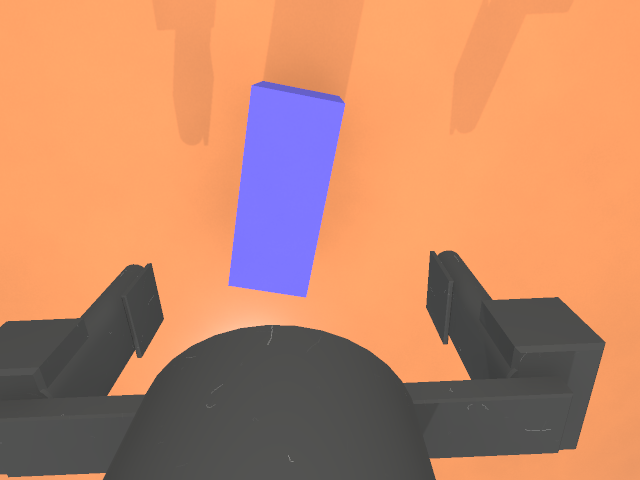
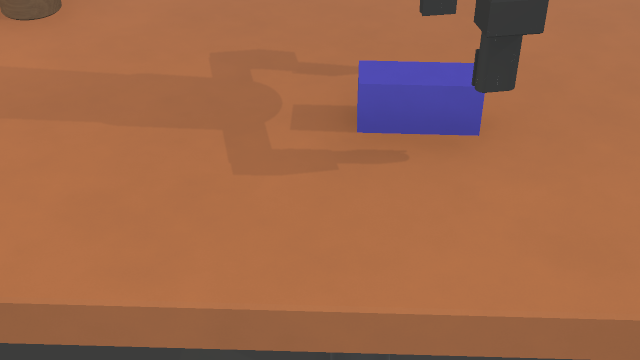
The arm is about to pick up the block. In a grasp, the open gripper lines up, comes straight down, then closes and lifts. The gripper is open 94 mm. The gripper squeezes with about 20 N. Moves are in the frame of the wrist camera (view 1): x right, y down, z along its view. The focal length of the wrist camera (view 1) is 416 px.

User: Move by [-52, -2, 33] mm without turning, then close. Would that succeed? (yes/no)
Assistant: no

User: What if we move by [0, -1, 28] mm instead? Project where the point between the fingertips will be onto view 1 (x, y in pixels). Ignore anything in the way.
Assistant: [297, 275]

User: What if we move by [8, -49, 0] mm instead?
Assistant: [316, 146]

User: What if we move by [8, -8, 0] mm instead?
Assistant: [314, 261]

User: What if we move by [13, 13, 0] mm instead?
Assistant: [329, 324]
